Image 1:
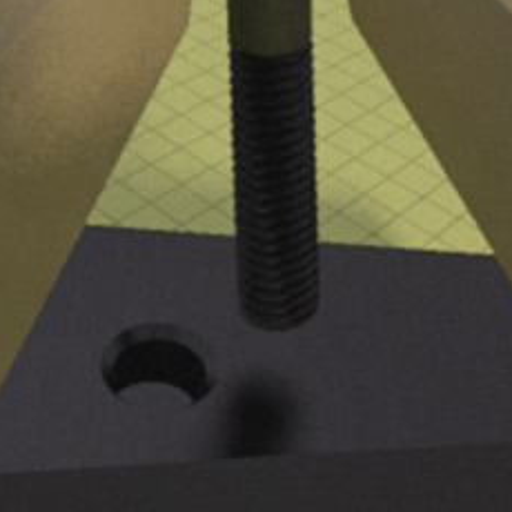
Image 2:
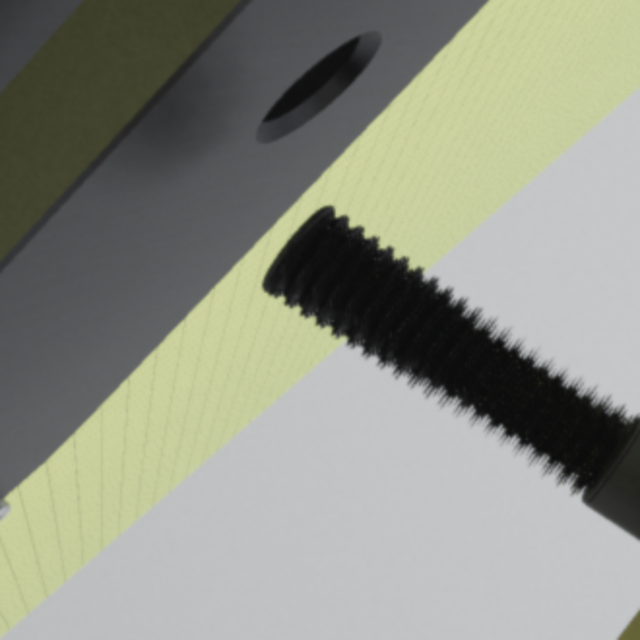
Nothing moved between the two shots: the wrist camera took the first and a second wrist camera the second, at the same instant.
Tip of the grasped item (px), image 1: (278, 305)
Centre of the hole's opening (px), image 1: (160, 365)
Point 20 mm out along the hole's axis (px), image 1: (179, 217)
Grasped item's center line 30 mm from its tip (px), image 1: (271, 71)
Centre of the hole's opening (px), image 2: (320, 87)
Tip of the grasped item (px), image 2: (295, 246)
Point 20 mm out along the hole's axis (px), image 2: (489, 252)
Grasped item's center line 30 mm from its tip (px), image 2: (574, 433)
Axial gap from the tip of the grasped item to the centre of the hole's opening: 7 mm
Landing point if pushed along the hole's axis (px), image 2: (234, 188)
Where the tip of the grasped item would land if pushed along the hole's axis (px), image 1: (270, 357)

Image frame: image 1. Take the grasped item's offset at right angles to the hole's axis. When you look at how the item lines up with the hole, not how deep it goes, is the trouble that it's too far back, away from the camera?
Yes

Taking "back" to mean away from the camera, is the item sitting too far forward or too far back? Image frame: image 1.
too far back

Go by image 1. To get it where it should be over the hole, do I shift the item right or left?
left

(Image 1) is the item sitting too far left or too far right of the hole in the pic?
too far right

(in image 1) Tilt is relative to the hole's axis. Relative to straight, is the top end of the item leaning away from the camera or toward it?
It leans 3 degrees away from the camera.

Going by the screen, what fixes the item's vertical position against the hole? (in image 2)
Bring it higher

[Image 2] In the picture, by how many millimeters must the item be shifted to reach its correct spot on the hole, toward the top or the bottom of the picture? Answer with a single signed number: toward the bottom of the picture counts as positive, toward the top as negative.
-11 mm
